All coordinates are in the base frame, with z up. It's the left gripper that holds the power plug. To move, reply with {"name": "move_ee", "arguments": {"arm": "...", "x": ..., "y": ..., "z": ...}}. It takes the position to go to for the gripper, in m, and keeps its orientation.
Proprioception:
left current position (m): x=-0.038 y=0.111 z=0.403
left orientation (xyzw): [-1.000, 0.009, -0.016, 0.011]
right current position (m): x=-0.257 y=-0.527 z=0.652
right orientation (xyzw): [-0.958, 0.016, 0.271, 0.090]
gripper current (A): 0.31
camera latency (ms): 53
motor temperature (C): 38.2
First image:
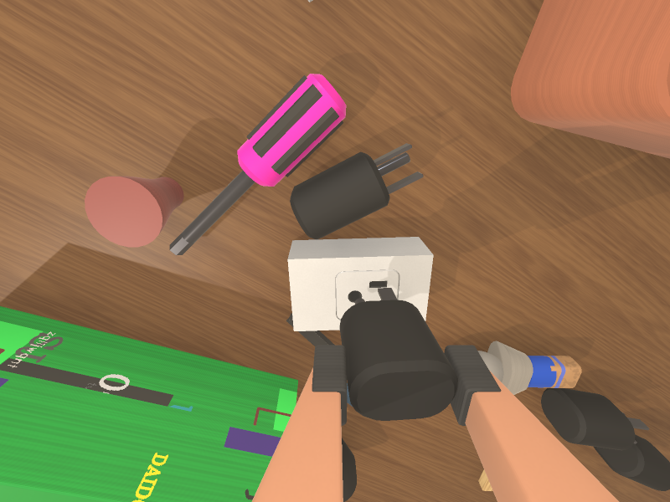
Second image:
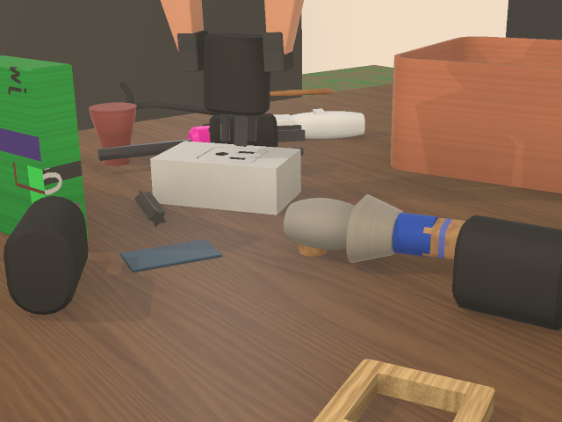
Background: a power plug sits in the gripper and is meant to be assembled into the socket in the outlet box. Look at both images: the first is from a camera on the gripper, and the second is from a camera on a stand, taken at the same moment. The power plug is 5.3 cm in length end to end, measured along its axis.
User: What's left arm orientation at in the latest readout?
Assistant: [-1.000, 0.009, -0.016, 0.011]
